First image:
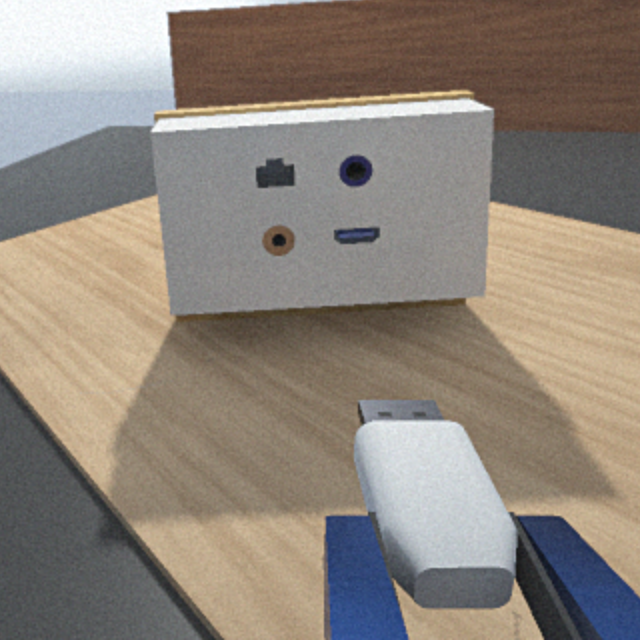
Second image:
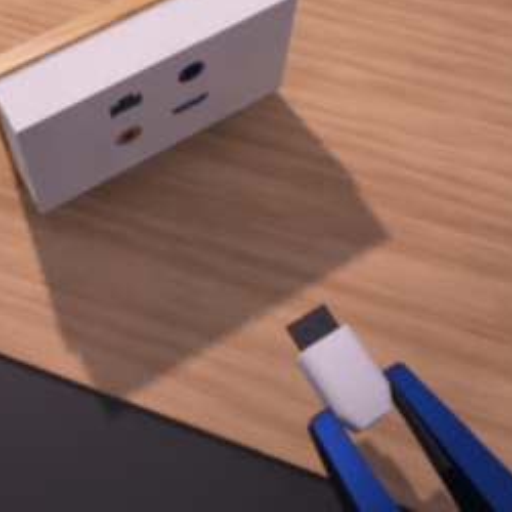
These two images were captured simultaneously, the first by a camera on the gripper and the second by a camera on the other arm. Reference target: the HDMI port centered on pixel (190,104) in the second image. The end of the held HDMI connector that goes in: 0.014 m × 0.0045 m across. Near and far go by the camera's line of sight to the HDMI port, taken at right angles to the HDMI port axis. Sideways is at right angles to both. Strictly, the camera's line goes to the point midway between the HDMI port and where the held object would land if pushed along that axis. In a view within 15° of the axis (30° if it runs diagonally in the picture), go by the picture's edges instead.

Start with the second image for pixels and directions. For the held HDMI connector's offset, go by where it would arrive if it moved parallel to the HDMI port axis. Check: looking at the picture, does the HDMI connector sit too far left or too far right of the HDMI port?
Too far left
